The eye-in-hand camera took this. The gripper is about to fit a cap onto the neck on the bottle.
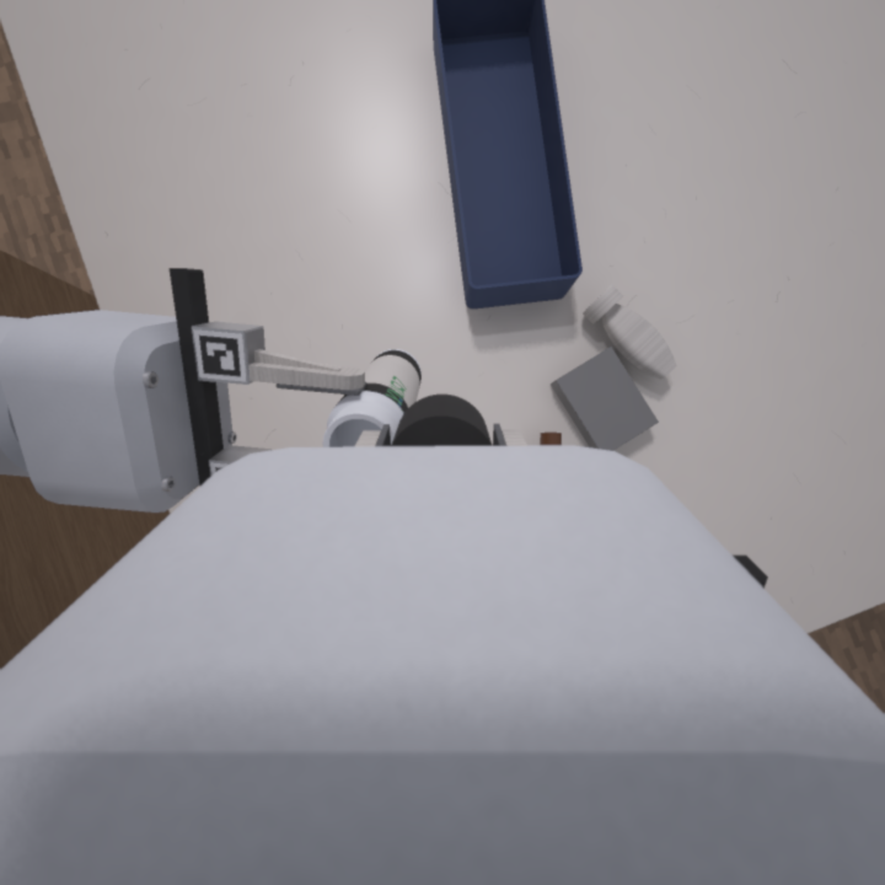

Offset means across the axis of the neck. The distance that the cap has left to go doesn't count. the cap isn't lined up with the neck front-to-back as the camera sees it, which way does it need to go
back, away from the camera

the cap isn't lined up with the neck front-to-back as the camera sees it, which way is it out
forward, toward the camera

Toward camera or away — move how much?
11.7 mm away from the camera.

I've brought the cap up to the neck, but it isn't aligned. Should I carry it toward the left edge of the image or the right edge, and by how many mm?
The left edge, 23.6 mm

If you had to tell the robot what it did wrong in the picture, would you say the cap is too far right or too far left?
I'd say it's too far right.

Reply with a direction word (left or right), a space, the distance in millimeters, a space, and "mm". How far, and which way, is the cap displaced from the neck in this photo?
right 23.6 mm
